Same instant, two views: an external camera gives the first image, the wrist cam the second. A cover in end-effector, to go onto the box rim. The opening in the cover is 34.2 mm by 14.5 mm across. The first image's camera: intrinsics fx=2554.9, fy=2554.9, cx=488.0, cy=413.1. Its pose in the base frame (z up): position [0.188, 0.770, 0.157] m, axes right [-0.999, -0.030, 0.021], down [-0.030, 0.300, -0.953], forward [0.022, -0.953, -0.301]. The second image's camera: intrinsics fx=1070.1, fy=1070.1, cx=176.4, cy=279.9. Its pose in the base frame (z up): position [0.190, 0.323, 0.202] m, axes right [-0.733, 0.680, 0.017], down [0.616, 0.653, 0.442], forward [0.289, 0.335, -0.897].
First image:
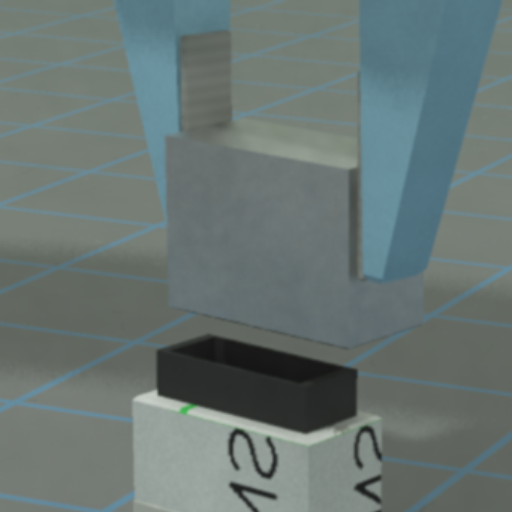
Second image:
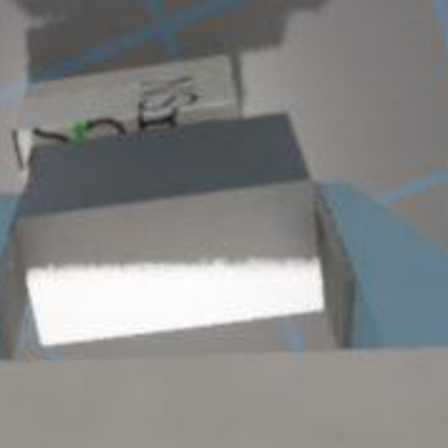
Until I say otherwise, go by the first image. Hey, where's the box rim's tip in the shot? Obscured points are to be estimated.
(255, 359)
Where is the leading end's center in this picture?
(294, 316)
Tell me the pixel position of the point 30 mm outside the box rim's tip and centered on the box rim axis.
(254, 181)
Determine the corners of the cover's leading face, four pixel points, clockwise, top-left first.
(168, 307), (245, 285), (423, 325), (348, 350)
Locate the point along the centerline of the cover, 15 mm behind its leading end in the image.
(294, 226)
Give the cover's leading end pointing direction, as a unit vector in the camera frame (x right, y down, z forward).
[-0.02, 0.95, 0.30]
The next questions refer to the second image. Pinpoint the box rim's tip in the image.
(131, 185)
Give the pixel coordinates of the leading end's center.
(169, 185)
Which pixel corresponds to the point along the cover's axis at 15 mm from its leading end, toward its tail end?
(171, 223)
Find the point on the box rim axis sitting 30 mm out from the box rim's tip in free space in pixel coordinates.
(127, 263)
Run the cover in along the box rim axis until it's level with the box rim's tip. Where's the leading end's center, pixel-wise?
(169, 167)
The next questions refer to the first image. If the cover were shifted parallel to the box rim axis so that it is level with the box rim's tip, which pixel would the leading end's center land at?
(294, 363)
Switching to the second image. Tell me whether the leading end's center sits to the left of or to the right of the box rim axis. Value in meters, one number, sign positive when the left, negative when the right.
-0.0061
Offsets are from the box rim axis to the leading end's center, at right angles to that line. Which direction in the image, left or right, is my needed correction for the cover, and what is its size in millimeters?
Left, 6.1 mm
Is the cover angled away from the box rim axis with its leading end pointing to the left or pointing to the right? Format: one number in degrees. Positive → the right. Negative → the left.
0
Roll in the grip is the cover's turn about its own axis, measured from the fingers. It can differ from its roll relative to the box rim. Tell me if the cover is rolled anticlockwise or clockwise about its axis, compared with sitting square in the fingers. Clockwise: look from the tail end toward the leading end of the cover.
Anticlockwise
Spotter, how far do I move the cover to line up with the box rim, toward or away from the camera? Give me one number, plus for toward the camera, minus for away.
-3.3 mm
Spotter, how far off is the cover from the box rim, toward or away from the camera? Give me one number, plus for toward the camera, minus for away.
+3.3 mm
